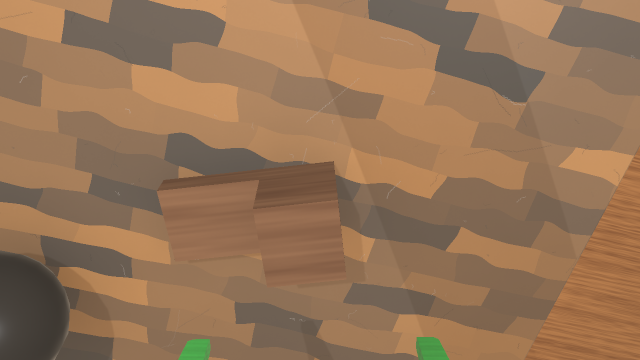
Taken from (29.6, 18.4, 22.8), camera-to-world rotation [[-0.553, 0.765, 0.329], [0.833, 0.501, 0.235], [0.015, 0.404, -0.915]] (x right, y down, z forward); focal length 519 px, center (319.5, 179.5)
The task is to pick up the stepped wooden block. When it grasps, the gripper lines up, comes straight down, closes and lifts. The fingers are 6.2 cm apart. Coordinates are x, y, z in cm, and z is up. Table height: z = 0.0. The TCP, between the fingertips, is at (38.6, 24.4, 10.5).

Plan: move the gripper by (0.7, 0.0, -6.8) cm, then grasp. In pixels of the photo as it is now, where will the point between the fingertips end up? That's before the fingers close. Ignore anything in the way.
(304, 242)

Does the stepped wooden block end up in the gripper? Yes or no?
Yes
